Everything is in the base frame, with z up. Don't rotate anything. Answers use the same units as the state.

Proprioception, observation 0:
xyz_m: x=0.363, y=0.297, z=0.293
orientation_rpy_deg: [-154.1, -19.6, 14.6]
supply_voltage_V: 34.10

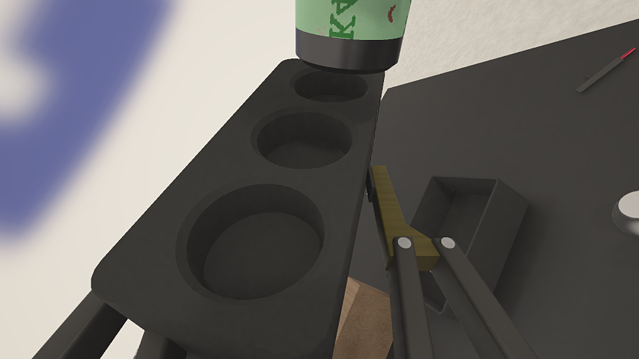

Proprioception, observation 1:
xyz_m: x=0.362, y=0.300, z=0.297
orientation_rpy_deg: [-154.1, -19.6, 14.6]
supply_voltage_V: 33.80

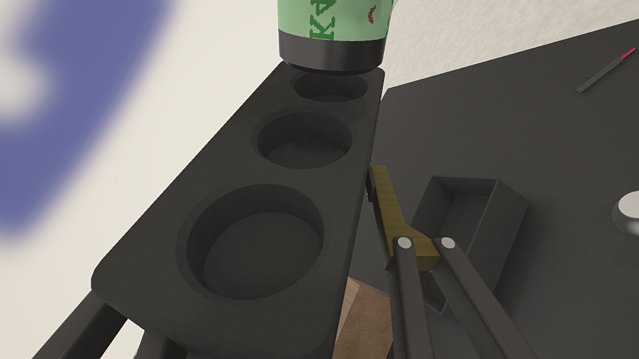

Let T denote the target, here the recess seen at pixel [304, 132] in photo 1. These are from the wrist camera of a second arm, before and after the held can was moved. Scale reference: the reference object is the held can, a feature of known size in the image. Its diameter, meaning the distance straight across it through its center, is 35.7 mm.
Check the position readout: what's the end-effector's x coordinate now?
0.362

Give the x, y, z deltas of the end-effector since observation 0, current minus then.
x=-0.001, y=0.003, z=0.004
